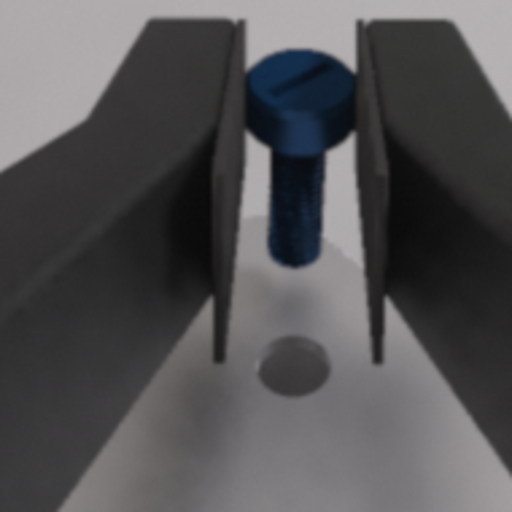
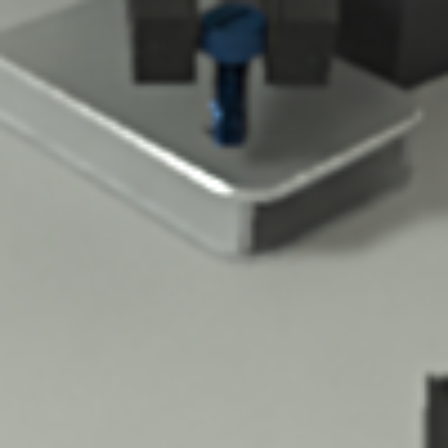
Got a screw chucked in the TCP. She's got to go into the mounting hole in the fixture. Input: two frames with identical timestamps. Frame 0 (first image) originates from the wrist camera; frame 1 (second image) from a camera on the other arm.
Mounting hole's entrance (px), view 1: [293, 365]
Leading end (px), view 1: [294, 250]
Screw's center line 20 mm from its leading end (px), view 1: [300, 101]
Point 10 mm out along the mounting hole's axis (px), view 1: [293, 296]
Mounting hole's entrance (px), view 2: [224, 127]
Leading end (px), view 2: [229, 139]
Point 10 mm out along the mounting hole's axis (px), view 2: [227, 76]
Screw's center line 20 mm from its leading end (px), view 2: [232, 33]
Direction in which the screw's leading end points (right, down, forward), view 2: [-0.02, 0.82, 0.58]
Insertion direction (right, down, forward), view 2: [-0.04, 0.84, 0.55]
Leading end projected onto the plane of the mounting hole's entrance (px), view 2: [228, 161]
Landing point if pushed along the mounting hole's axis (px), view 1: [294, 277]

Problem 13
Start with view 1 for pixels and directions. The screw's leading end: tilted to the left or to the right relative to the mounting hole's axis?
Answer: Left

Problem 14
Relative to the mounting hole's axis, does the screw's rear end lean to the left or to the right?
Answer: Right

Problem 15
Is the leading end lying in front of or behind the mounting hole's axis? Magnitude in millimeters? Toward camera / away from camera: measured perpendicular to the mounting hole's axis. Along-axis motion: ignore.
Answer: Behind, 11.5 mm

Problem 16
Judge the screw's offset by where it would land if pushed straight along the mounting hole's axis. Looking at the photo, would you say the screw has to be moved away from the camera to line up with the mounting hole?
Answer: No

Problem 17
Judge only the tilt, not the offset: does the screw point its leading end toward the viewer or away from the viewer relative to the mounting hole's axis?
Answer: Toward

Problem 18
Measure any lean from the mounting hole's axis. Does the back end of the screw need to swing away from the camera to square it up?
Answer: No

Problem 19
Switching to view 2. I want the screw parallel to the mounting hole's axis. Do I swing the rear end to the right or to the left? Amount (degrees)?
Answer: Right, 1.4°

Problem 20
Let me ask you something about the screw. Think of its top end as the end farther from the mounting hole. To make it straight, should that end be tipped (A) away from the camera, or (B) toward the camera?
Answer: A
